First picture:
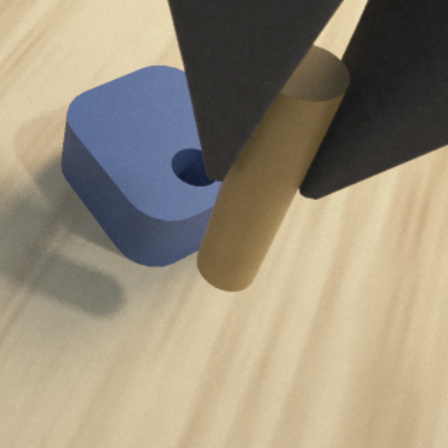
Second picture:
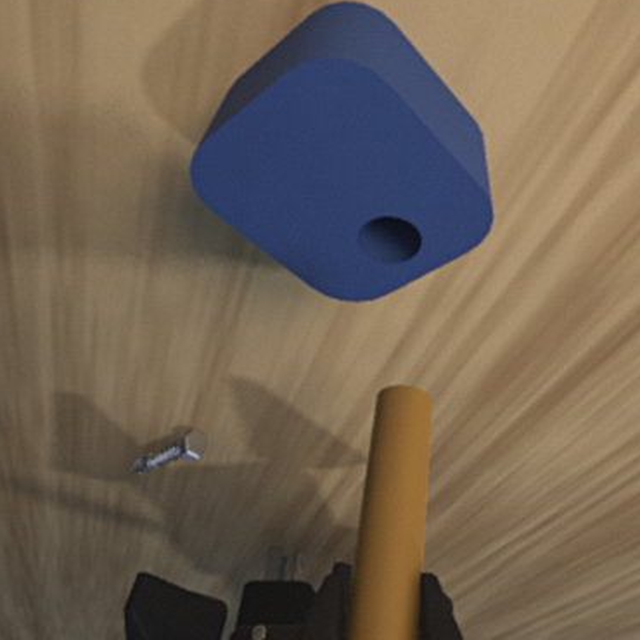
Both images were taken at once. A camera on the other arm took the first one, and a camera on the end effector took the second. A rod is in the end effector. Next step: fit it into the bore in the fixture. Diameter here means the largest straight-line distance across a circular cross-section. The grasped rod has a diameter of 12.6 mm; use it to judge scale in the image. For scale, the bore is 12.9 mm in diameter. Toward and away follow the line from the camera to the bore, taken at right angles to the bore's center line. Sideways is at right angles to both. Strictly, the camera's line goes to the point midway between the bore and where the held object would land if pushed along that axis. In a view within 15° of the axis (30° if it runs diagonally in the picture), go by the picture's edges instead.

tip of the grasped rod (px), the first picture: [226, 265]
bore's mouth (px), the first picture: [195, 167]
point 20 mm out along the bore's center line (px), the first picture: [212, 118]
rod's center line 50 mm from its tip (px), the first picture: [284, 121]
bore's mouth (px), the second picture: [389, 241]
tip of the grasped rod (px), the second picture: [404, 400]
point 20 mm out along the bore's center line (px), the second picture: [383, 320]
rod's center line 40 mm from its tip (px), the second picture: [383, 611]
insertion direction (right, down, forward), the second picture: [0.04, -0.66, 0.75]
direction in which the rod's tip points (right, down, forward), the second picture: [0.10, -0.68, 0.72]
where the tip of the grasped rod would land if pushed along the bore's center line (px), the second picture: [406, 352]
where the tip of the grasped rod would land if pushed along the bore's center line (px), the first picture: [212, 292]

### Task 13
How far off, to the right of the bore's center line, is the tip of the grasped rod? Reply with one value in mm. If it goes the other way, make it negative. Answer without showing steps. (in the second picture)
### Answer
5.0

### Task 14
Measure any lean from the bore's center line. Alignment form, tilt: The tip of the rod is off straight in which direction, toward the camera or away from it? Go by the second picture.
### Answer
The tip is off straight by 2° toward the camera.

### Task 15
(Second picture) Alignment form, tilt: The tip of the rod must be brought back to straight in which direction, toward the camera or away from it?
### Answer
The tip must be brought back 2° away from the camera.

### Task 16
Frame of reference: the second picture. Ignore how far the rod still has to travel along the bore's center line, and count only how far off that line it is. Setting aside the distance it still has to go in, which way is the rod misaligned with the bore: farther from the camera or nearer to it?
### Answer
Farther

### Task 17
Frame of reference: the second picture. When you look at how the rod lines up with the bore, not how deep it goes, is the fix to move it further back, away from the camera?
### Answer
No

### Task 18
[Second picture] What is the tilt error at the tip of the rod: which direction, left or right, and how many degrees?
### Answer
Right, 3°
